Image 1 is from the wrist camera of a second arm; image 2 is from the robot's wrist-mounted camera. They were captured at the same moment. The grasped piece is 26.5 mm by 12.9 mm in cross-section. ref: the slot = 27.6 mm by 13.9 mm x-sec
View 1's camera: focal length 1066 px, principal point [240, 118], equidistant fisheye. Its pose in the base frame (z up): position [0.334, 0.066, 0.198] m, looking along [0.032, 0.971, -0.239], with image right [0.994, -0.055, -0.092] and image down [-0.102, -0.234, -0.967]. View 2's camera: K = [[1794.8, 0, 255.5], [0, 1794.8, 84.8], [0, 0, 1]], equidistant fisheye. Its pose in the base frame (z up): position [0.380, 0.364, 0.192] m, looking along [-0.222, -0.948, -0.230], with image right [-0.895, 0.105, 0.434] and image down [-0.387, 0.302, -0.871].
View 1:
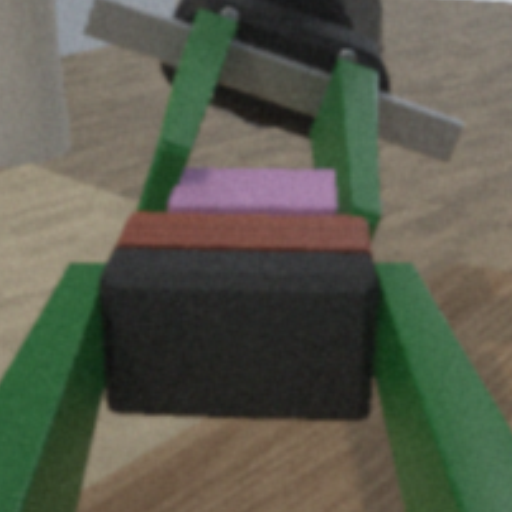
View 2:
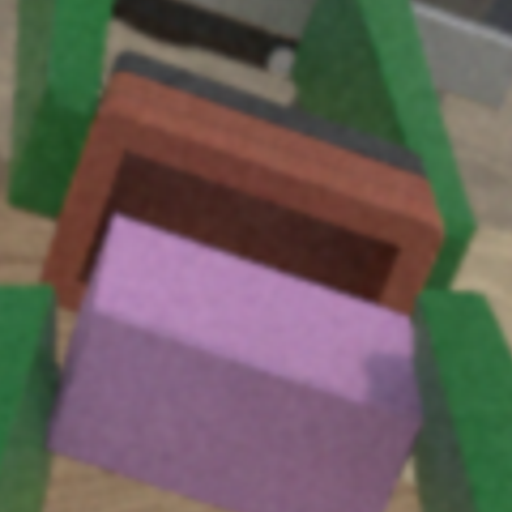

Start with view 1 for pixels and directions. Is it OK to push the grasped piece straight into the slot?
Yes. It's lined up and straight, so guide it straight in.
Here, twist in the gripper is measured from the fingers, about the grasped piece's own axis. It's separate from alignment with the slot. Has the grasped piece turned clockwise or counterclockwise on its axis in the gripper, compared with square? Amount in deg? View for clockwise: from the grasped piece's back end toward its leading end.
clockwise, 19.3 degrees
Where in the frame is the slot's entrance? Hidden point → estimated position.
[247, 280]
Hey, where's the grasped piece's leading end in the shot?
[252, 243]
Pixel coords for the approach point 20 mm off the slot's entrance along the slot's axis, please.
[253, 233]
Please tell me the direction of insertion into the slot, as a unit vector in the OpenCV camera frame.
[-0.06, 0.24, -0.97]
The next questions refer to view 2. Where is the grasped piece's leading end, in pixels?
[237, 331]
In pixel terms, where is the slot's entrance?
[238, 264]
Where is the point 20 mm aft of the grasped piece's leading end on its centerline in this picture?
[233, 433]
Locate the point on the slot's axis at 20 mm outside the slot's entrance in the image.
[236, 349]
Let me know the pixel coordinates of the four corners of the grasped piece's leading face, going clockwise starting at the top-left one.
[118, 220], [401, 318], [350, 435], [74, 341]
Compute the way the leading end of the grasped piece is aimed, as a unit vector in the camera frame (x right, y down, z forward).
[0.00, -0.26, 0.97]
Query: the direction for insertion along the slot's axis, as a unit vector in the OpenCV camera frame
[0.00, -0.26, 0.97]
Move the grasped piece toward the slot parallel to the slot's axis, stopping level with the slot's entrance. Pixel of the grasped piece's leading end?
[238, 265]
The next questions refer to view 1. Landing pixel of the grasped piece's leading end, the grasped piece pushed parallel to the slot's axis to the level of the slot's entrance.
[246, 281]
